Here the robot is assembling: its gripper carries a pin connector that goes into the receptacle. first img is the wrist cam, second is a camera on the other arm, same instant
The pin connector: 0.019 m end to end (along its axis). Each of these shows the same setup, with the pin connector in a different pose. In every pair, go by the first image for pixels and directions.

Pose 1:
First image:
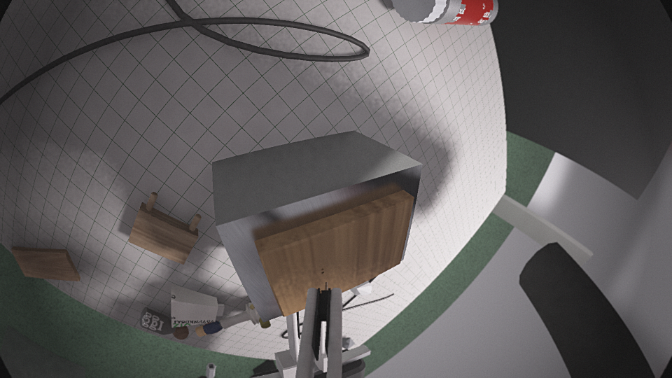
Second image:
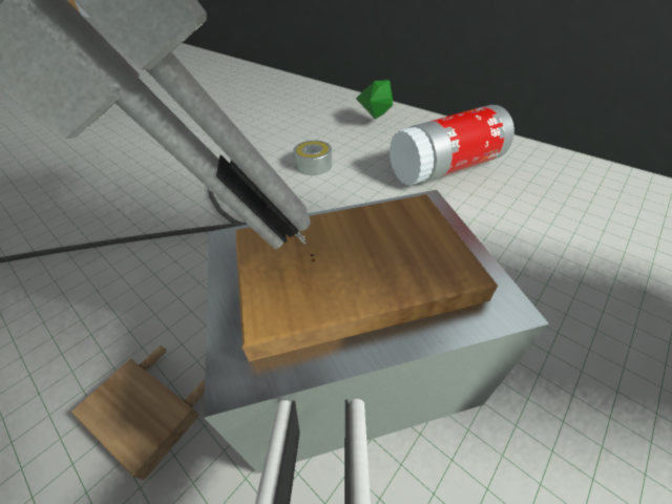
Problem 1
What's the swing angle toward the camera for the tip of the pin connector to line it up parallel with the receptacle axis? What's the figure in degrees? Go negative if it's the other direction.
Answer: +15
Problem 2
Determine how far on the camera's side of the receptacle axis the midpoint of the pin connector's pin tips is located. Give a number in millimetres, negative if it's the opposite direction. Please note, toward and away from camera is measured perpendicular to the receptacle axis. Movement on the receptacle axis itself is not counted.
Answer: +0.8
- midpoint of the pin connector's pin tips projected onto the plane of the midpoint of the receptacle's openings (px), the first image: (318, 272)
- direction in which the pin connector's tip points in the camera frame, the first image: [0.02, -0.42, 0.91]

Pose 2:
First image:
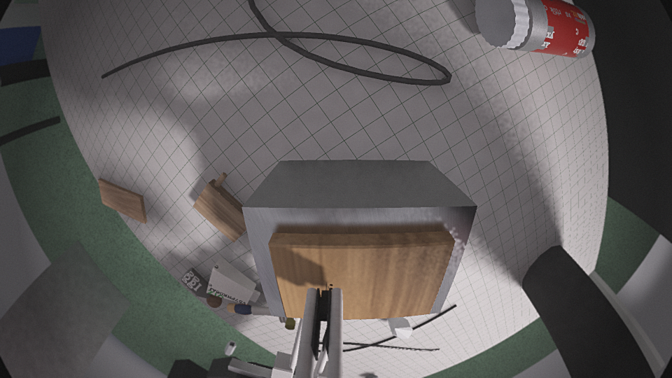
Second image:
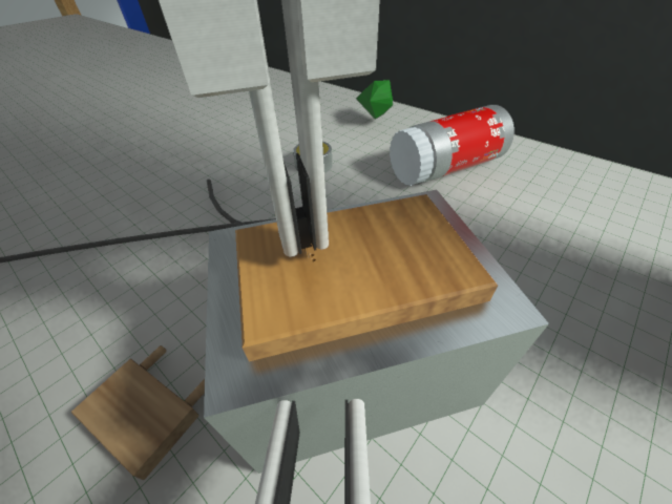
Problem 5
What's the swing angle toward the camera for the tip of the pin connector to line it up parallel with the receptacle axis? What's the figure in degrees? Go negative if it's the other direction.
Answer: 0
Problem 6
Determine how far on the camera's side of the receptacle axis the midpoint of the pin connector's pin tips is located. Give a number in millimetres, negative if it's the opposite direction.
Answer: +1.6
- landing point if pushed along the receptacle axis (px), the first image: (327, 284)
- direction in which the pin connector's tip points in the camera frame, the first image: [0.07, -0.39, 0.92]

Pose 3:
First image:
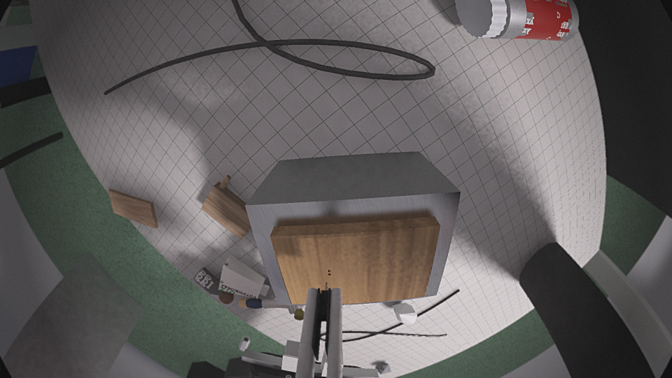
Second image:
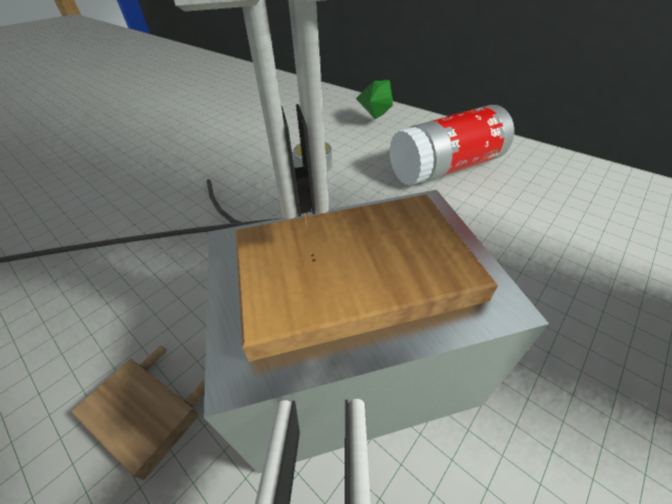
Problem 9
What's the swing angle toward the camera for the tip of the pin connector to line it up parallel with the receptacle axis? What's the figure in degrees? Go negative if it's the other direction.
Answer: 0
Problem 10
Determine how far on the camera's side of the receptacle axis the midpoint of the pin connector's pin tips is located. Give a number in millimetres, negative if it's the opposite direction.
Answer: +4.7
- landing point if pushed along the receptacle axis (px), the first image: (327, 266)
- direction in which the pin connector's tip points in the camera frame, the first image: [0.02, -0.42, 0.91]
